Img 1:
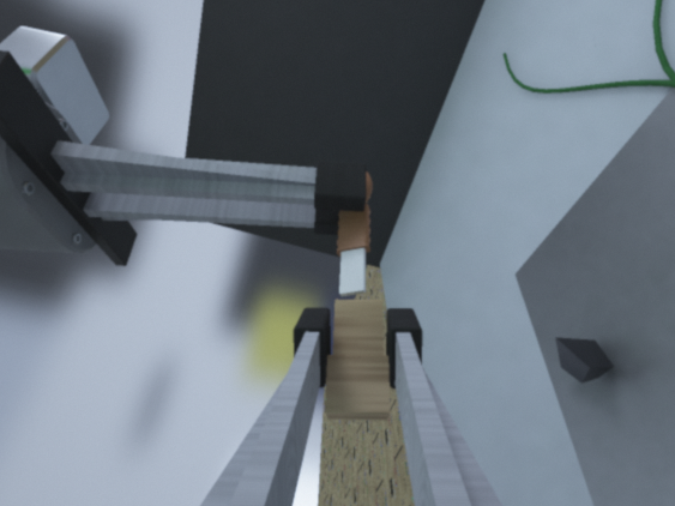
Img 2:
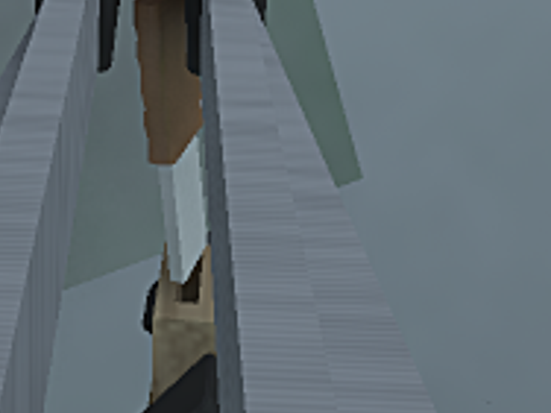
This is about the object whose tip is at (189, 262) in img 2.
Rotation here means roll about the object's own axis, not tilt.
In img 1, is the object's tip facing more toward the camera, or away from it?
Toward

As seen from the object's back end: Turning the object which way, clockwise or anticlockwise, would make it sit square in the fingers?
Anticlockwise

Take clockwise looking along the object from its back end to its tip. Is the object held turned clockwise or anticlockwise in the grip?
Clockwise

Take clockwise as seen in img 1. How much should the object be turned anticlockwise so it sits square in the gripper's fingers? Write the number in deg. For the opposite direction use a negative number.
-23

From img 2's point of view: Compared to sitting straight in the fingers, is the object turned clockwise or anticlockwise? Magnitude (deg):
Clockwise, 23°
